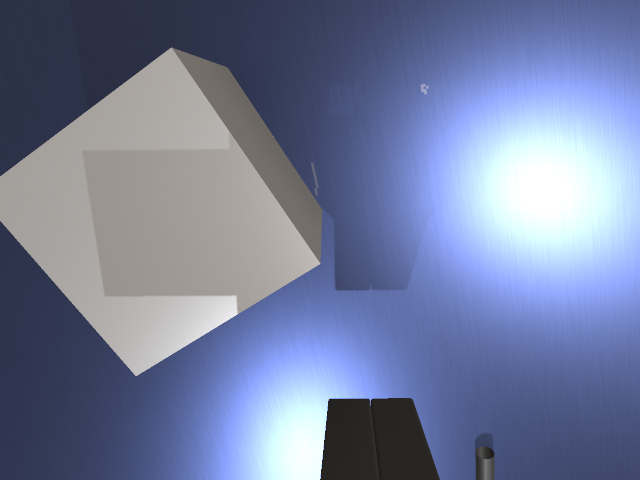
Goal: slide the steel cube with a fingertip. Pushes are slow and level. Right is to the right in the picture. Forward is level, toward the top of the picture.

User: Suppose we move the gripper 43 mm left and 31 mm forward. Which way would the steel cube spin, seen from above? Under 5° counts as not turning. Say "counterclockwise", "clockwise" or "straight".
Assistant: clockwise

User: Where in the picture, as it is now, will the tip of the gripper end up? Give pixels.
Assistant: (179, 297)

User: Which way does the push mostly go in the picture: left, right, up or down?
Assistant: left
